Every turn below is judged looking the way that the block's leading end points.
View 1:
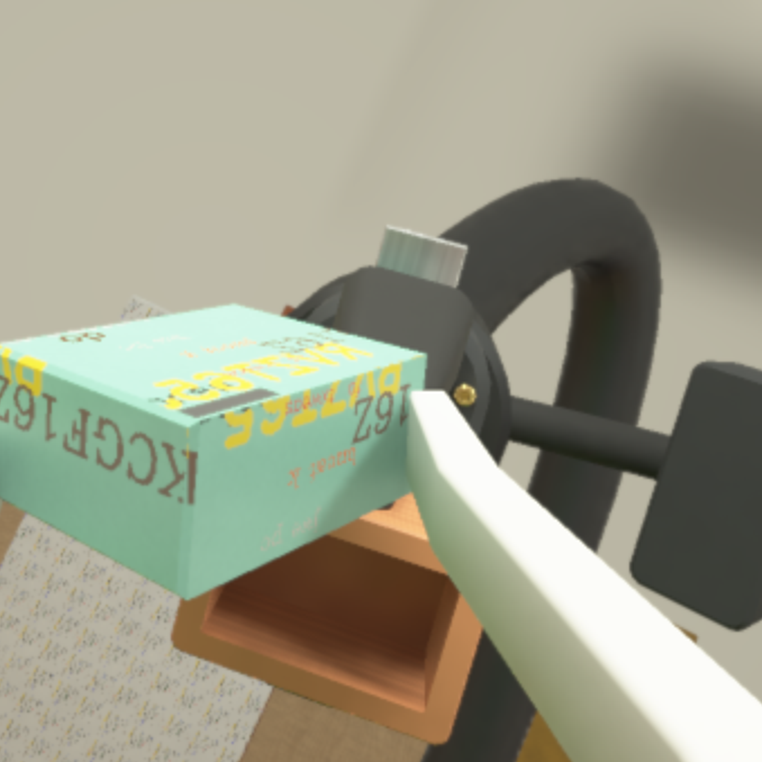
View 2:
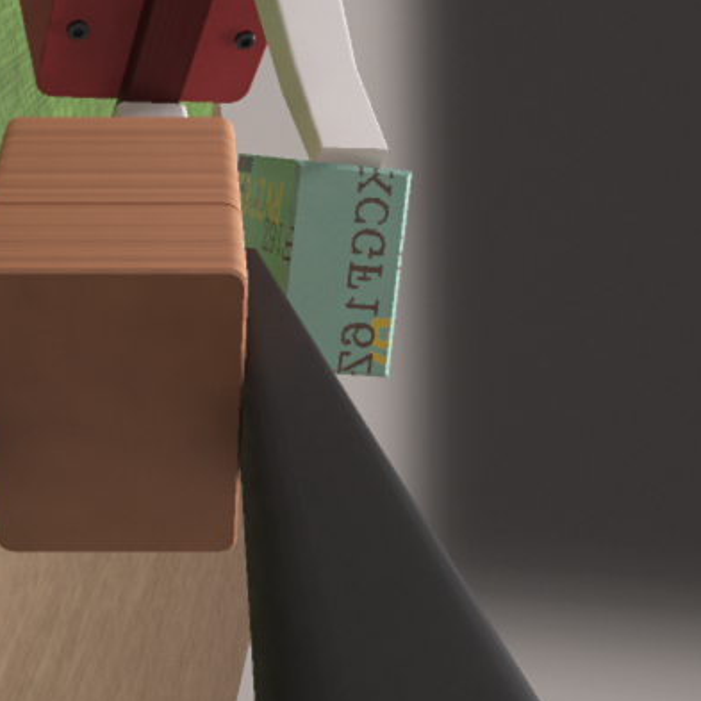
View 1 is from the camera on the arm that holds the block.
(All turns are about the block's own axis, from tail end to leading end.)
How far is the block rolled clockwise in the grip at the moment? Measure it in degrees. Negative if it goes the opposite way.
+6
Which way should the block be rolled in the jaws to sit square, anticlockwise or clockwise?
Anticlockwise
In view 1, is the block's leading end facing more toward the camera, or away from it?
Away
